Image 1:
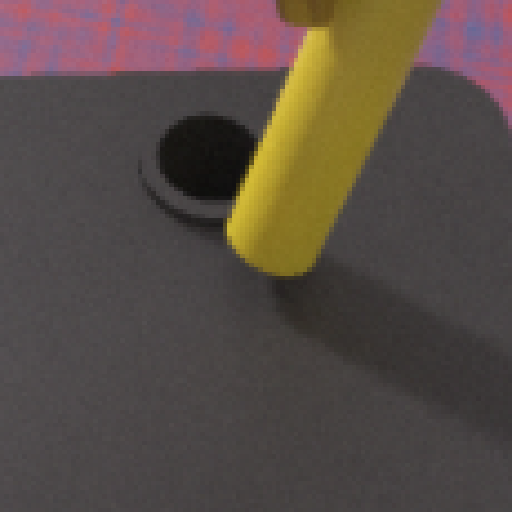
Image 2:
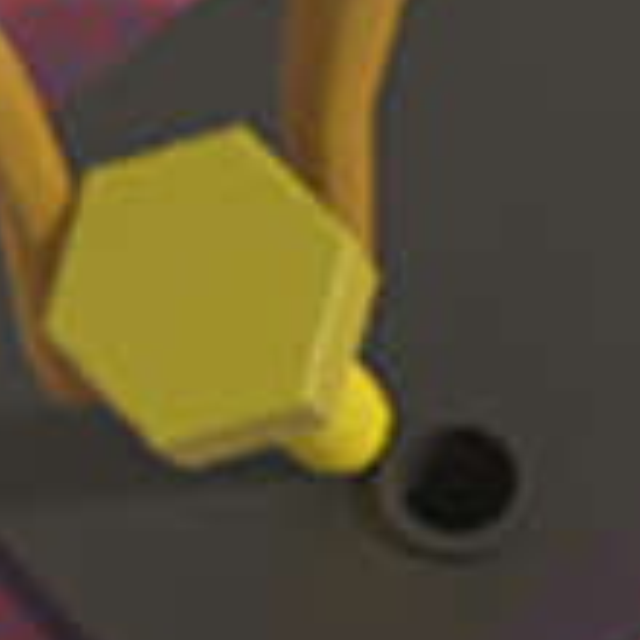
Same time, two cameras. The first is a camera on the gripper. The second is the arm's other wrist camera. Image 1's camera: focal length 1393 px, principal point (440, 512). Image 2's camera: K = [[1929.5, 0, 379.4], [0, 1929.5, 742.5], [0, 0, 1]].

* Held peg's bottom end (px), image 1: (272, 240)
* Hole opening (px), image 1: (211, 157)
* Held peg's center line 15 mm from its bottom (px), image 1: (325, 123)
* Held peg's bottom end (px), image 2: (335, 420)
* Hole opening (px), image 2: (457, 479)
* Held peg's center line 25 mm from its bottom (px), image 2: (279, 367)
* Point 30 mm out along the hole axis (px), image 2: (445, 297)
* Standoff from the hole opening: 1.6 mm
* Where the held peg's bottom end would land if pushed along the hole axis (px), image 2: (336, 429)
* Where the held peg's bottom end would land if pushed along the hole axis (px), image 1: (271, 249)
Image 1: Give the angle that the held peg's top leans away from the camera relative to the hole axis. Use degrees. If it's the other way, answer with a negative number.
14
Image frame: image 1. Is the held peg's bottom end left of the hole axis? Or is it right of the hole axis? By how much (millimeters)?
6.7 mm right
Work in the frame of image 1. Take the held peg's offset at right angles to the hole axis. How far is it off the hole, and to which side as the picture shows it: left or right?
6.7 mm to the right
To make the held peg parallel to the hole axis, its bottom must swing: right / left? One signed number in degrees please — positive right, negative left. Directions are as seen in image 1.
13
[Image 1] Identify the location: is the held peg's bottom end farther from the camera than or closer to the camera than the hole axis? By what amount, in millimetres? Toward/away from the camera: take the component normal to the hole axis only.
9.6 mm closer
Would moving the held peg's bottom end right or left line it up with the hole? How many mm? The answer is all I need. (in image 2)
9.8 mm right
